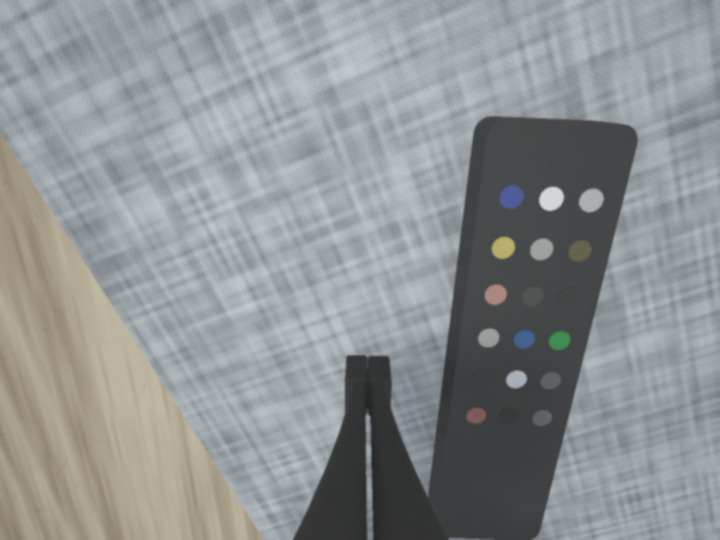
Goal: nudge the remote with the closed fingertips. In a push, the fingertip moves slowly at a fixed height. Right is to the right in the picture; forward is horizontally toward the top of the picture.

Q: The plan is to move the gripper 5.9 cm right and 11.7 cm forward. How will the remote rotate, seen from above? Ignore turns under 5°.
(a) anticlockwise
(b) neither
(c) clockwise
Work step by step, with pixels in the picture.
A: The push goes from (367, 372) to (572, 29).
In the picture, it goes mostly up.
The center of mass is at (510, 355). Projected to the push's height, it's at (507, 350).
The push's line passes left of the center of mass.
Pushing up, left of the center of mass, turns it clockwise.
Answer: c
